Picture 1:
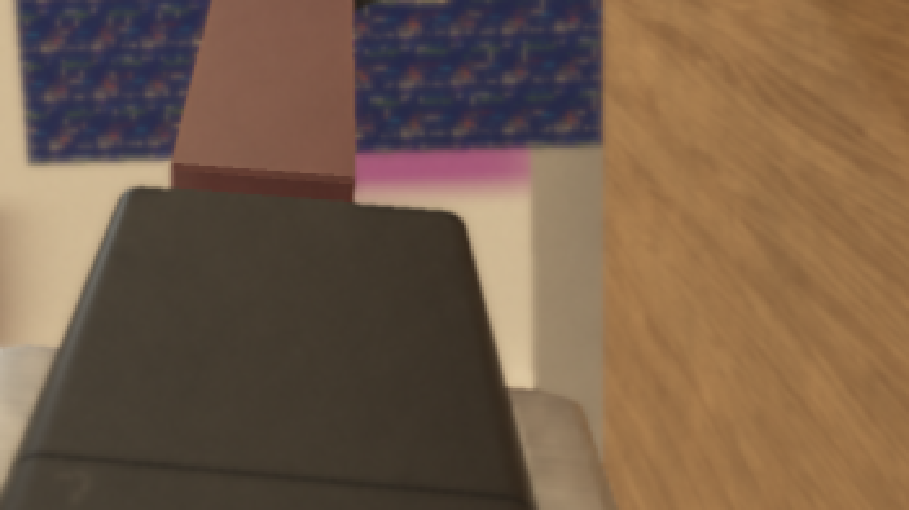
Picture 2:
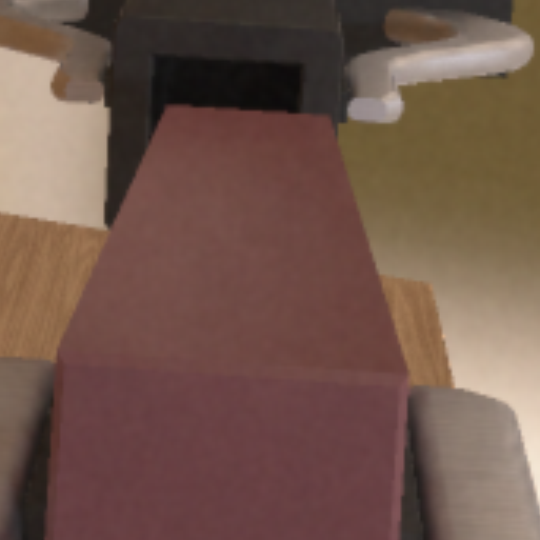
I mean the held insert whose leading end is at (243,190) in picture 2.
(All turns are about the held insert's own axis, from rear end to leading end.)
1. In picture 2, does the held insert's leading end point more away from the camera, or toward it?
away

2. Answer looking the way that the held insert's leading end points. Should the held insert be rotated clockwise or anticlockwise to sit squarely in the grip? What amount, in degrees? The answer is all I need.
0°
